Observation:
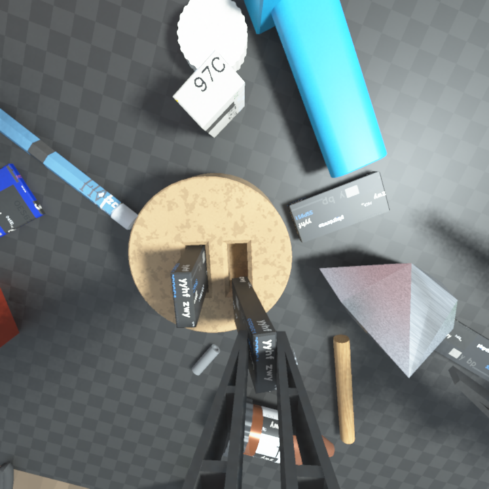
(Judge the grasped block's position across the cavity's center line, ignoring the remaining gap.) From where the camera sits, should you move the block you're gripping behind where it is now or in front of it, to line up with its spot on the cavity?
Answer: In front
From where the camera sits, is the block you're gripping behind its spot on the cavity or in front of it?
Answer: Behind
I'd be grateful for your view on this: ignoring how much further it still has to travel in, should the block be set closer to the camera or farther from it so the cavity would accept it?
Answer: closer
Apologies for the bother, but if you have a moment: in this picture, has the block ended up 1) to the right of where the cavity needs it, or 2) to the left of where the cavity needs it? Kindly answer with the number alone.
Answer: 1
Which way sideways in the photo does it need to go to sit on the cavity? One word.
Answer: left
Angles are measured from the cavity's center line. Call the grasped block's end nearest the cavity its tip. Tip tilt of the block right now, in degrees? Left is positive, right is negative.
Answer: +10°
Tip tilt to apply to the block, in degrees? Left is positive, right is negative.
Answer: -10°
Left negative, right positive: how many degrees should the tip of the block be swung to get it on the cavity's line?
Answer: 10°
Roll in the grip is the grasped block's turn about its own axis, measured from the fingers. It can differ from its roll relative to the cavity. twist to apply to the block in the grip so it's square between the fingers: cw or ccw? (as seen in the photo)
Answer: cw
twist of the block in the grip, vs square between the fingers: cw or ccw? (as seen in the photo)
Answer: ccw
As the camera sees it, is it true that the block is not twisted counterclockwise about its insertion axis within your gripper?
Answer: No
